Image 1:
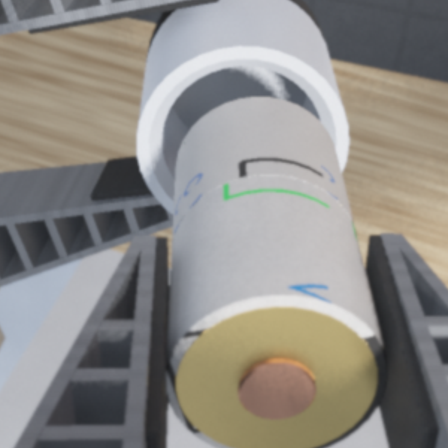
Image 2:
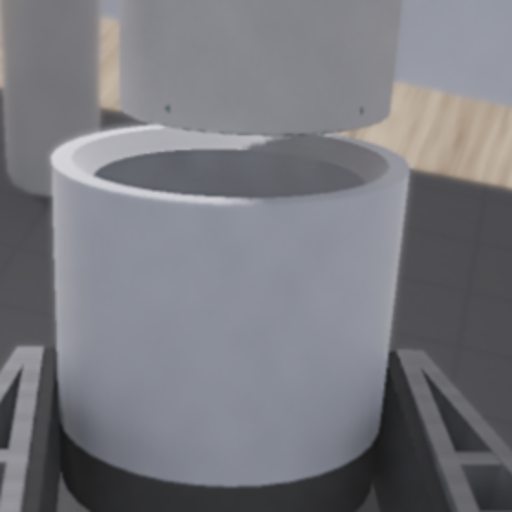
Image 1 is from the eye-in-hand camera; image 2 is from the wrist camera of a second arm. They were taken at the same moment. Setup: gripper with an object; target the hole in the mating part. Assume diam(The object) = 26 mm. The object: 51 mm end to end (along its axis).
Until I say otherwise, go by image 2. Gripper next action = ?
Shift the object 2 mm left and 2 mm closer to the camera. Then push it straight in.
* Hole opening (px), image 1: x=242, y=148
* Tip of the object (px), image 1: x=256, y=171
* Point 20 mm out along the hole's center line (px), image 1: x=247, y=214
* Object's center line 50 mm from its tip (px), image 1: x=276, y=385
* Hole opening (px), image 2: x=229, y=157
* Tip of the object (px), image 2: x=253, y=110
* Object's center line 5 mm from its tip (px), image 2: x=256, y=56
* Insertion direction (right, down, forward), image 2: [-0.01, 0.89, 0.45]
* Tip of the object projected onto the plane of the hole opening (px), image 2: x=251, y=154
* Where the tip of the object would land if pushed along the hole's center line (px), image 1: x=255, y=158
